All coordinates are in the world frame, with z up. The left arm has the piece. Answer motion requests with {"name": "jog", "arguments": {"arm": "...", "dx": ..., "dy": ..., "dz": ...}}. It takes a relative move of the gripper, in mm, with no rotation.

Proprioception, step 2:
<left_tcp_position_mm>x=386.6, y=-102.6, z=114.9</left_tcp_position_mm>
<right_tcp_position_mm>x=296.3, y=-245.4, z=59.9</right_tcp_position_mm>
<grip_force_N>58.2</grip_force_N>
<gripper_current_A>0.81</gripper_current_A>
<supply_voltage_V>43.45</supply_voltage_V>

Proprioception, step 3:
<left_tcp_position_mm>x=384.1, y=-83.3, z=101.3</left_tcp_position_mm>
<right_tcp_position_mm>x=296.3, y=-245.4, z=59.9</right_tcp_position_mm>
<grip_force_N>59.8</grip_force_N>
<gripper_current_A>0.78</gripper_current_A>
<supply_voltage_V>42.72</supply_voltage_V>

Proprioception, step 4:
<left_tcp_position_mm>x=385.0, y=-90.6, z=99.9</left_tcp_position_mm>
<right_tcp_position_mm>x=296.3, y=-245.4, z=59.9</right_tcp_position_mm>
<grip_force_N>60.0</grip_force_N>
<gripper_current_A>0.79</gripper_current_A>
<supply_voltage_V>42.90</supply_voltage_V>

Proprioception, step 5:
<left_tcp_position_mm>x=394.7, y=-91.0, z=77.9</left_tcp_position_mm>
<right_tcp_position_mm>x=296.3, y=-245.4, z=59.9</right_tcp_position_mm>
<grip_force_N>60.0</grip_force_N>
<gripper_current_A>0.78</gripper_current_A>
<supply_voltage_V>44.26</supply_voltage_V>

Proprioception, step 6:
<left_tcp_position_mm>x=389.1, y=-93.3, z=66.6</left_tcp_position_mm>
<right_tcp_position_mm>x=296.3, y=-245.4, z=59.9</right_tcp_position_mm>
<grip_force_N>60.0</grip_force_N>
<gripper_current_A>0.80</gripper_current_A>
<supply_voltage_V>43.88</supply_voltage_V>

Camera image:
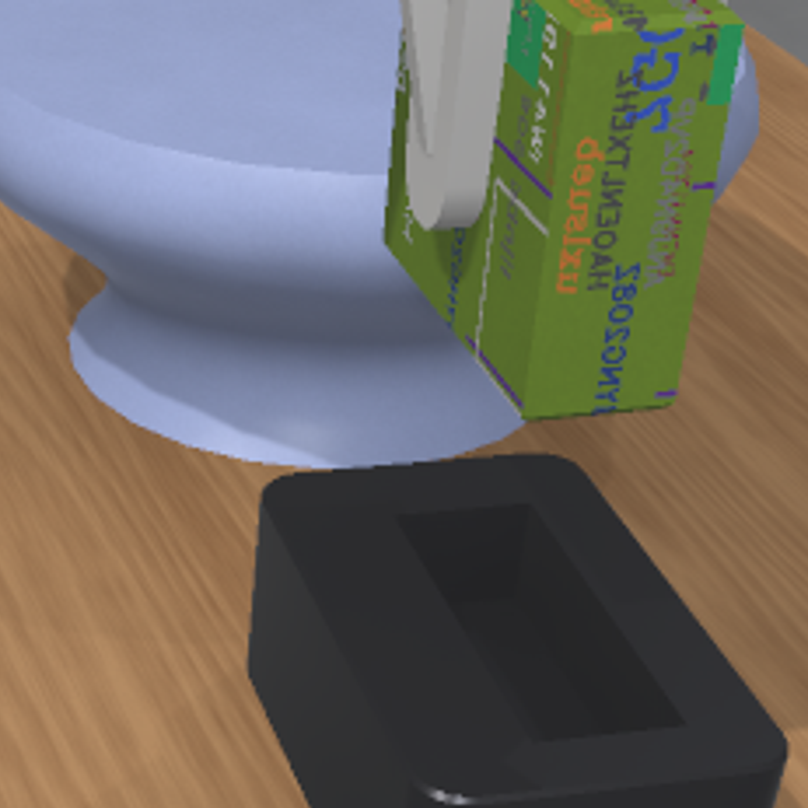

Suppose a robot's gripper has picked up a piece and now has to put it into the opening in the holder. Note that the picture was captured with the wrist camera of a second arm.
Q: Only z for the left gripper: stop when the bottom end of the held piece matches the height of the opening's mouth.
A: {"name": "jog", "arguments": {"arm": "left", "dx": 0.0, "dy": 0.0, "dz": -27.3}}
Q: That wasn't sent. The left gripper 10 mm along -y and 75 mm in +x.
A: {"name": "jog", "arguments": {"arm": "left", "dx": 75.0, "dy": -10.0, "dz": 0.0}}
